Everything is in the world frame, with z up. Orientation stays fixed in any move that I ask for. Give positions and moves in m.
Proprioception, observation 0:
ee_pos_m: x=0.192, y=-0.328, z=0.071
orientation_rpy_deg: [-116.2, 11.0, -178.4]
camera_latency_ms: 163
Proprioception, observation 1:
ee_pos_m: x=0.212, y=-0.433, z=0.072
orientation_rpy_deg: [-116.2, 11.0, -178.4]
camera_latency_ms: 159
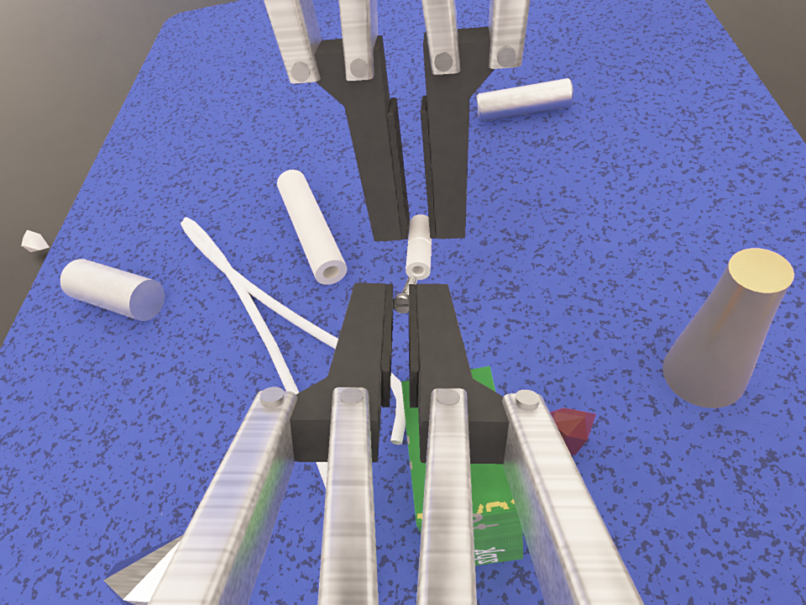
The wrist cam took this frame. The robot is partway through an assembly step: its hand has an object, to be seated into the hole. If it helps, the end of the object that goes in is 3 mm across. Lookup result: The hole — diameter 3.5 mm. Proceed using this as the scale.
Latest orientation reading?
[-116.2, 11.0, -178.4]
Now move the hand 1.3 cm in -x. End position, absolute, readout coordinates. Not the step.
x=0.199, y=-0.433, z=0.072
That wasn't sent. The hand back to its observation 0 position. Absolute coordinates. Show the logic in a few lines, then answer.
Now at x=0.212, y=-0.433, z=0.072
Move by x=-0.020, y=0.105, z=-0.001
x: 0.212 - 0.020 = 0.192
y: -0.433 + 0.105 = -0.328
z: 0.072 - 0.001 = 0.071
Final answer: x=0.192, y=-0.328, z=0.071
